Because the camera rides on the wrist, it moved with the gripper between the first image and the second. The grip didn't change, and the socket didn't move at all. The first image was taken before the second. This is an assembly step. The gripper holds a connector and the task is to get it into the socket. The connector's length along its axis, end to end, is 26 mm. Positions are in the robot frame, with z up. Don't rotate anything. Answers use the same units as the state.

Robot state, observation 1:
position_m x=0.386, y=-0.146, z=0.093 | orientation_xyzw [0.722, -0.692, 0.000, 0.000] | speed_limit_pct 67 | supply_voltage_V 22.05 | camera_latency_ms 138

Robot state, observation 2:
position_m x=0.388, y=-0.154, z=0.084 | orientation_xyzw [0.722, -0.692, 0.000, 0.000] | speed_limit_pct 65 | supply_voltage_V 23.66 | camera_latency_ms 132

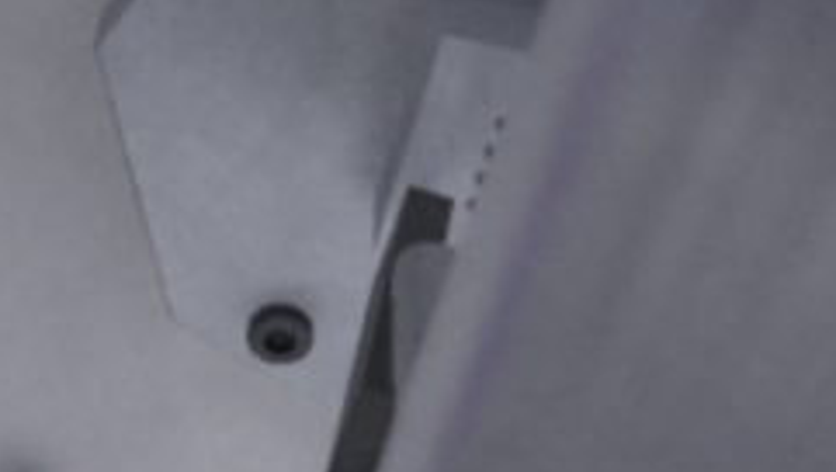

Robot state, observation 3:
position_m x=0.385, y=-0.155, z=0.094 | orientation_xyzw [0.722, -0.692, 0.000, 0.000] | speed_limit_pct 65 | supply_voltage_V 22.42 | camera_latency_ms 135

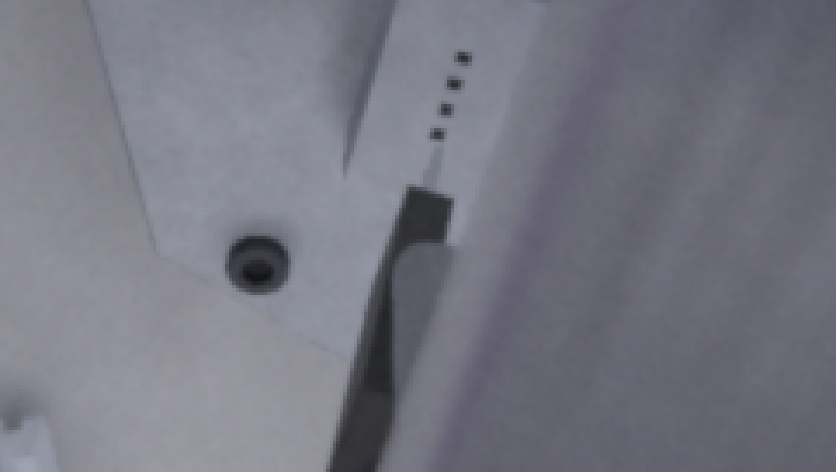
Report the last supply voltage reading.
22.42 V

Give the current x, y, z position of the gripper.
x=0.385, y=-0.155, z=0.094

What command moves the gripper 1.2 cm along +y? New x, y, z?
x=0.385, y=-0.143, z=0.094

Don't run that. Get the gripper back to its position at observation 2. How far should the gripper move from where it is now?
x=0.003, y=0.001, z=-0.010
